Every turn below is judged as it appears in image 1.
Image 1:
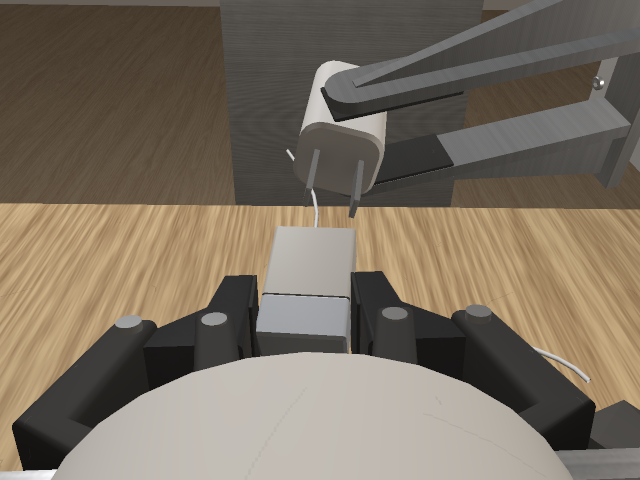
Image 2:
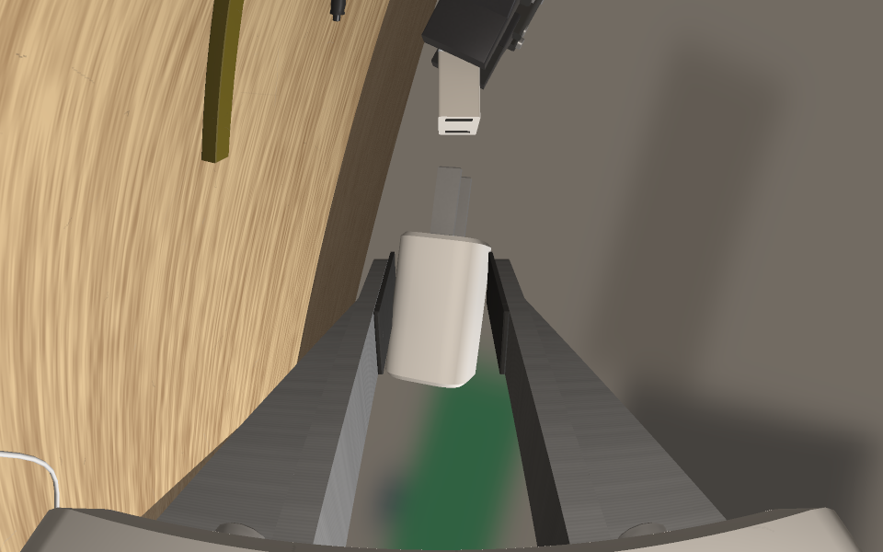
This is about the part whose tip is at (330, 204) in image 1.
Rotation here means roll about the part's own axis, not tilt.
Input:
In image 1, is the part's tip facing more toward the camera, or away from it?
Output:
toward

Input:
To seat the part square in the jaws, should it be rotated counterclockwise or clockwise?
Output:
counterclockwise
